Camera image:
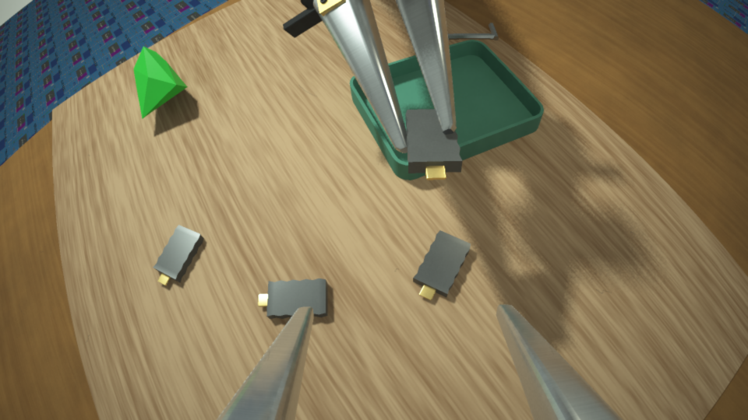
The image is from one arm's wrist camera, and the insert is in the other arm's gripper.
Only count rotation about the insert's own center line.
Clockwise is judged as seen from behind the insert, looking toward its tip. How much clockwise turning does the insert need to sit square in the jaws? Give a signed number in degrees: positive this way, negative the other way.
+28
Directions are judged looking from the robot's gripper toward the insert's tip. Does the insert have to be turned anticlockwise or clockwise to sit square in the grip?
clockwise
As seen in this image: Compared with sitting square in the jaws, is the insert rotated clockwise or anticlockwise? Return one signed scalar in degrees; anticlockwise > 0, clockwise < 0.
-28
